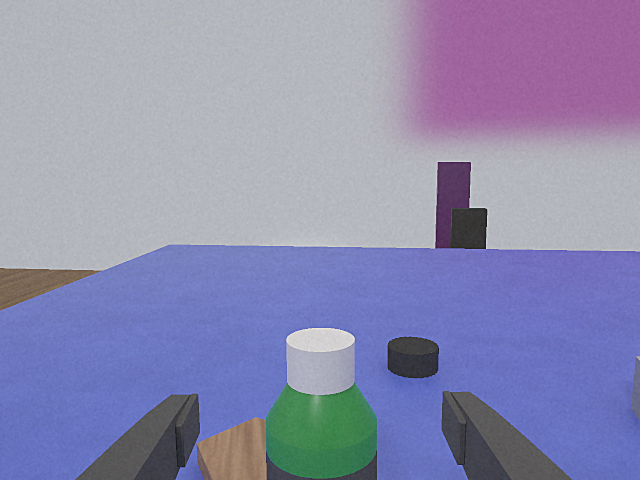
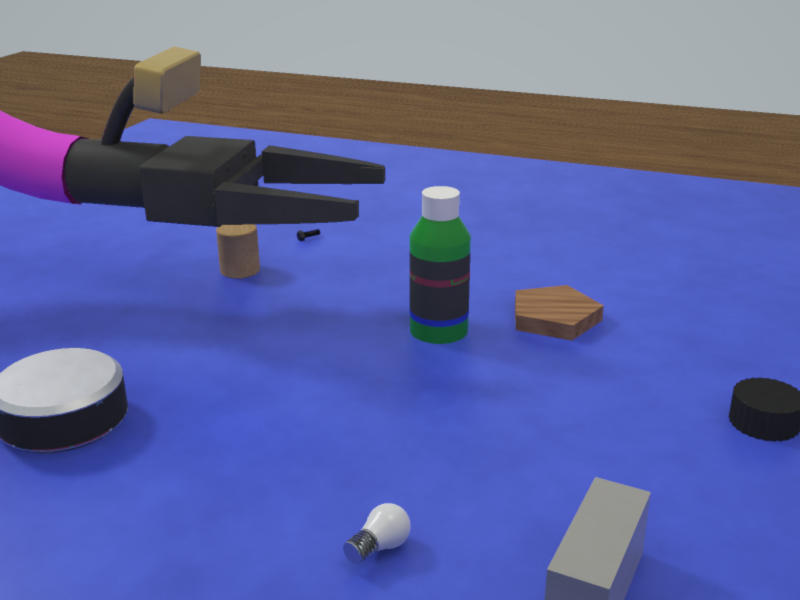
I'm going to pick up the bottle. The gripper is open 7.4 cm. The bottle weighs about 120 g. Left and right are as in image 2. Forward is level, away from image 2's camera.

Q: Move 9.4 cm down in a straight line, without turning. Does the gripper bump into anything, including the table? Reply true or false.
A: true
